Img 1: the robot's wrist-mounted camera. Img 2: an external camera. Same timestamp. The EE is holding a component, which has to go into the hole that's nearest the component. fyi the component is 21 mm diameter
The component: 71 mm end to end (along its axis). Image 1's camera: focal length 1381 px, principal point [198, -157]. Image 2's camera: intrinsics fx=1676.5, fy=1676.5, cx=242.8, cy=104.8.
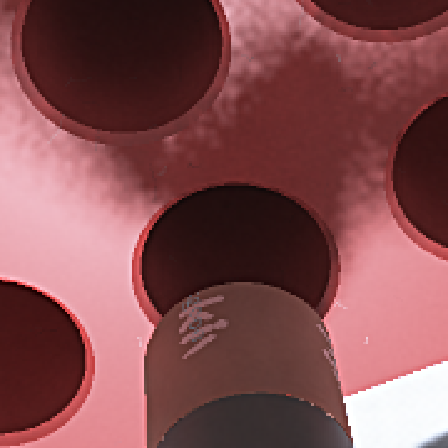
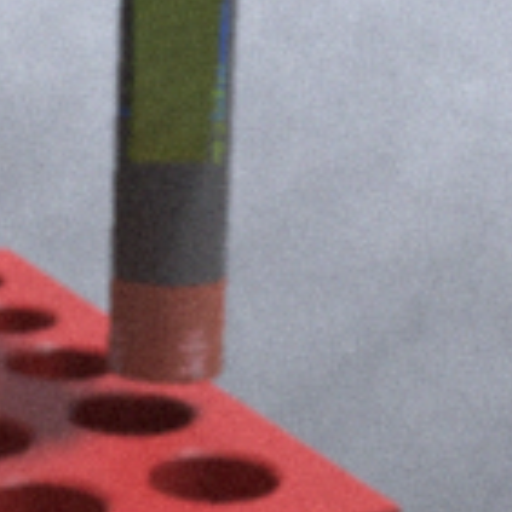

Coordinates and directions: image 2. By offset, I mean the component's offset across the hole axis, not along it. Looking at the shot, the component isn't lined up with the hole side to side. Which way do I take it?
Left

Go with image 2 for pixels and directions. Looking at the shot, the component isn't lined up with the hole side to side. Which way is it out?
Right

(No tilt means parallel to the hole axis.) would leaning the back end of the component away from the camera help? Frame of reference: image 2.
no

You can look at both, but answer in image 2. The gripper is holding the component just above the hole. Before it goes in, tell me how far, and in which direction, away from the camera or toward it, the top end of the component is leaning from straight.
3.1 degrees, away from the camera
